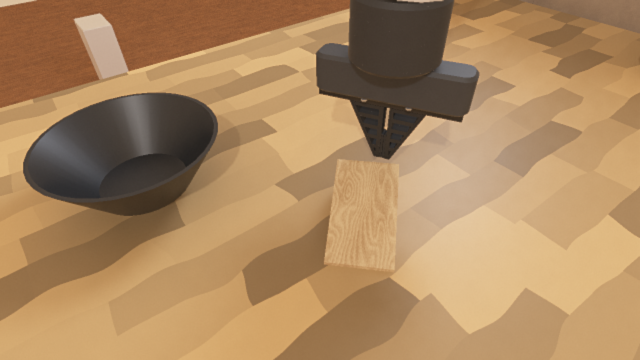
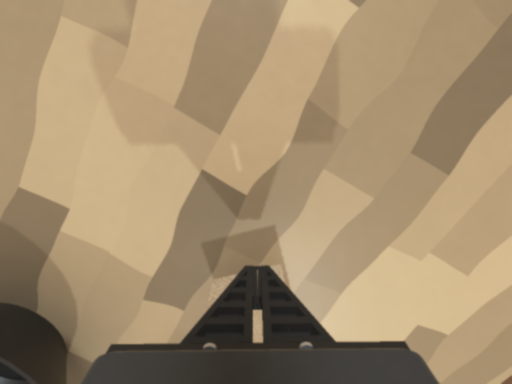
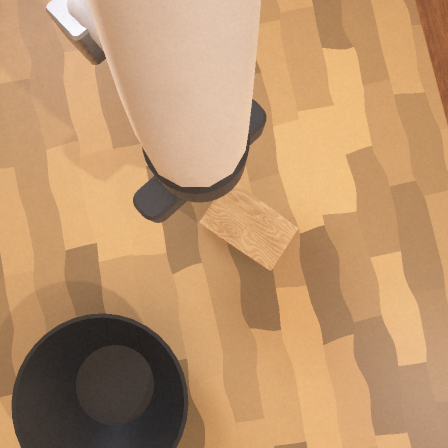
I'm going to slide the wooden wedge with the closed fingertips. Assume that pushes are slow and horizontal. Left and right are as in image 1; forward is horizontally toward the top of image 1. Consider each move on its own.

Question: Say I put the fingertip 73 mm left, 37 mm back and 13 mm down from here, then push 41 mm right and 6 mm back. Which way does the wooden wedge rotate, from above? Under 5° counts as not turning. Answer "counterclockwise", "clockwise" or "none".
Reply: none

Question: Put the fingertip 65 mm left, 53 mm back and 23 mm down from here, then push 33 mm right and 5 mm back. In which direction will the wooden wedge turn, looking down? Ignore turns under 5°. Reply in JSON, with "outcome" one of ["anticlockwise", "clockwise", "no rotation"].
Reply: {"outcome": "anticlockwise"}

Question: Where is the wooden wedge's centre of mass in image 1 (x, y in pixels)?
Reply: [364, 205]

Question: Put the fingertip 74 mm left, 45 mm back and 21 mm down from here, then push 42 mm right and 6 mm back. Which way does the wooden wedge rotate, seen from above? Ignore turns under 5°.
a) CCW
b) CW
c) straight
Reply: a

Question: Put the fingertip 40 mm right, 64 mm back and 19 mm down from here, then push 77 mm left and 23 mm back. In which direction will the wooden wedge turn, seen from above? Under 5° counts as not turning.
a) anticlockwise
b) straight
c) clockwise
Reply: c

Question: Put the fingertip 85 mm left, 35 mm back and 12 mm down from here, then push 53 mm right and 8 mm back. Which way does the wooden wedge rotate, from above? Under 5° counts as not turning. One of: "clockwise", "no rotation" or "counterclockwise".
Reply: no rotation

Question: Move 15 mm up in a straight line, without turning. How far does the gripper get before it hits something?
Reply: All the way
